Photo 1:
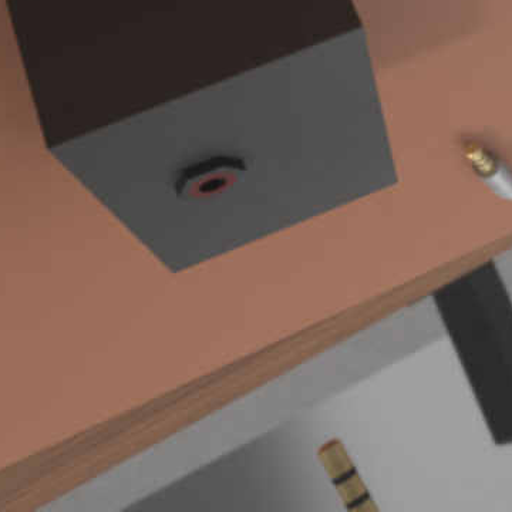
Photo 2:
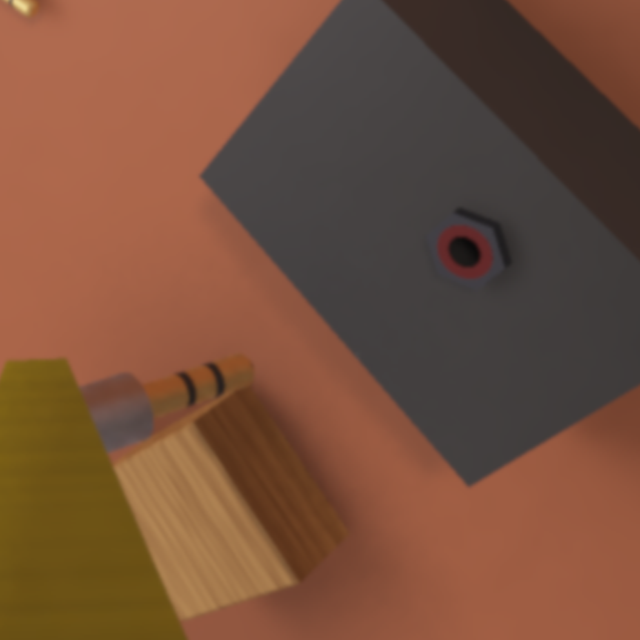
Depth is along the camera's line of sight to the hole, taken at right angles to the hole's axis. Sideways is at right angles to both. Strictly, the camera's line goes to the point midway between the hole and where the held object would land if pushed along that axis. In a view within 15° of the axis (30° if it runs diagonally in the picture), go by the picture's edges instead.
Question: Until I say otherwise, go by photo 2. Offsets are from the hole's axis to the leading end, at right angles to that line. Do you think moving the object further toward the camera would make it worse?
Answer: No
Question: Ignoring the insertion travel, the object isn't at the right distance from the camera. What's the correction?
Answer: Bring it closer to the camera.
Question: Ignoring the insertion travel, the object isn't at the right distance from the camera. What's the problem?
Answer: It's too far from the camera.
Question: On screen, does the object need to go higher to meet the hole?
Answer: No
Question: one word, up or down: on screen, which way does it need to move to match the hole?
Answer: down
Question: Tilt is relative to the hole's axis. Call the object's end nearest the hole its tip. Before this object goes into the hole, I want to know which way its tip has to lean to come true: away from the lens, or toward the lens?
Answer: Away from the lens
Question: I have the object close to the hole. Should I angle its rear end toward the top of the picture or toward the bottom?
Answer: Bottom
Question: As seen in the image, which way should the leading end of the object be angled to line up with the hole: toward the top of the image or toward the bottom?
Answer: top
